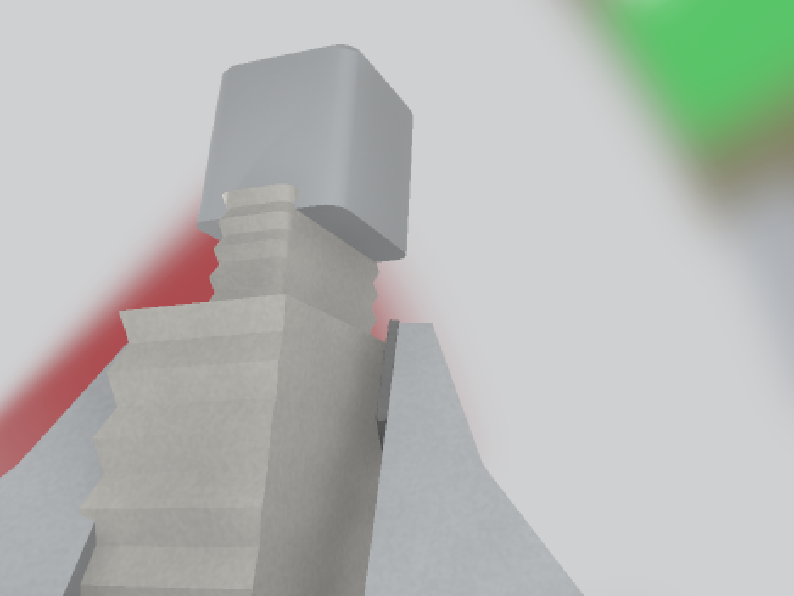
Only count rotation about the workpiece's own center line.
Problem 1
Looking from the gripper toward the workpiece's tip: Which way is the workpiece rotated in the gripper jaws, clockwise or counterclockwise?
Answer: Counterclockwise
